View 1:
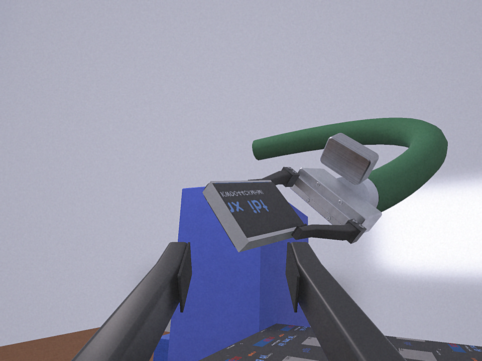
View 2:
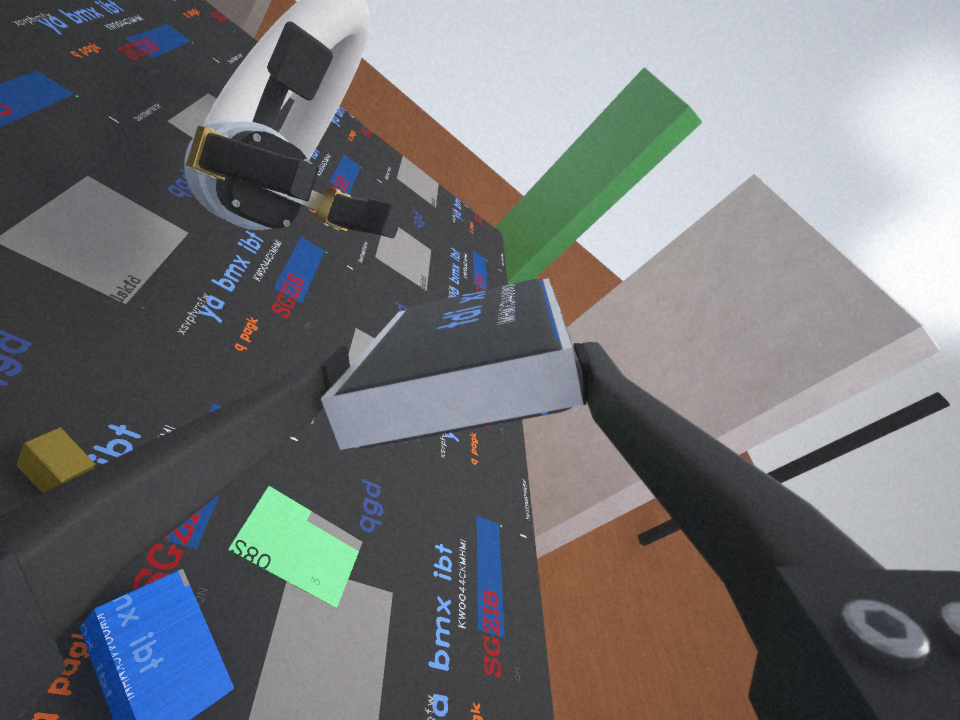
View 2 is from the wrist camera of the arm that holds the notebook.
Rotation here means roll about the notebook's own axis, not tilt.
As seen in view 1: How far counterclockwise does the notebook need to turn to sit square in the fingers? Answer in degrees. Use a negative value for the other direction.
12
